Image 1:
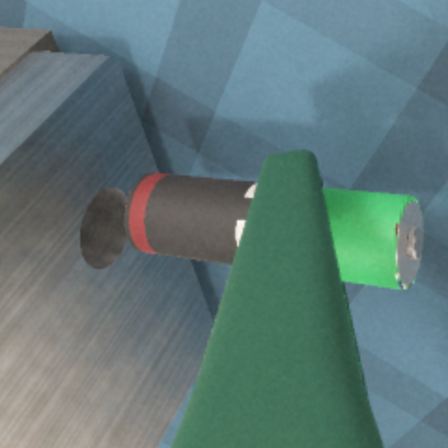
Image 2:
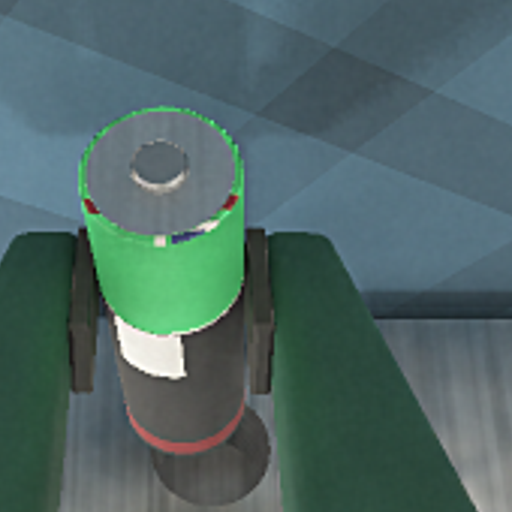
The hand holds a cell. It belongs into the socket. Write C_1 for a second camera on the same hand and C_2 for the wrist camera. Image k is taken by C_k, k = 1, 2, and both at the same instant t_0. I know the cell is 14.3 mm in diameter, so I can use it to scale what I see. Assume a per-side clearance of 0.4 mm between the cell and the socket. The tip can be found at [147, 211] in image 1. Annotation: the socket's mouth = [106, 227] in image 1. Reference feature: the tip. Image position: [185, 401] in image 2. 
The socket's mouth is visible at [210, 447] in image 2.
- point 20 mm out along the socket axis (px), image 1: [198, 244]
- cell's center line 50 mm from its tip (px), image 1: [411, 242]
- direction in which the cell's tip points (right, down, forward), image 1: [-0.90, -0.01, 0.44]
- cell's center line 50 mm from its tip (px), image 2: [160, 171]
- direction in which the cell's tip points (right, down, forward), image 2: [0.05, 0.53, 0.85]
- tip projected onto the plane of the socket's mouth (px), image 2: [185, 427]
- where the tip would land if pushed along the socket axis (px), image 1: [109, 205]

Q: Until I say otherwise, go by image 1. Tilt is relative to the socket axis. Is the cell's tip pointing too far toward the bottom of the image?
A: Yes

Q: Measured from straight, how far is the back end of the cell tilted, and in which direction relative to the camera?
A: 2°, toward the camera

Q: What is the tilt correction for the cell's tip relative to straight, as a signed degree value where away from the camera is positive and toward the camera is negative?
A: -2°
